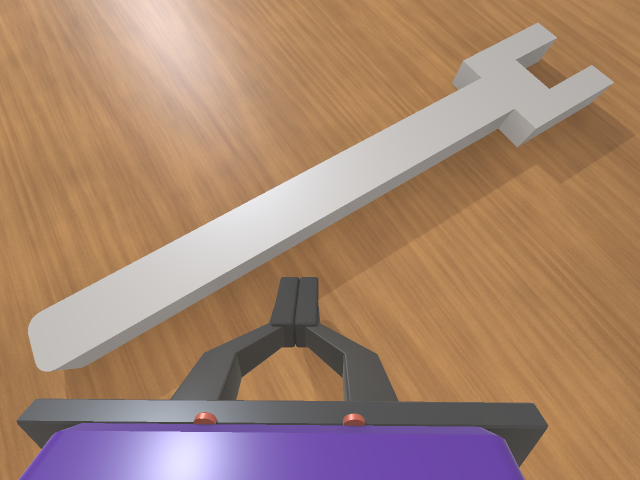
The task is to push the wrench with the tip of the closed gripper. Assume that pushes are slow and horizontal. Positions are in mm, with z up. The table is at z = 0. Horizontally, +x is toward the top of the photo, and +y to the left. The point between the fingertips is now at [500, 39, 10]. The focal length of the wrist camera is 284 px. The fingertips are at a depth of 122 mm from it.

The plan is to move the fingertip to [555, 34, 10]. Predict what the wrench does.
It slides, and turns clockwise by about 10° (seen from above).

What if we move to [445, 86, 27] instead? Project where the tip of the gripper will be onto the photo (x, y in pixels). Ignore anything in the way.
[139, 455]

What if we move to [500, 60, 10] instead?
[251, 287]
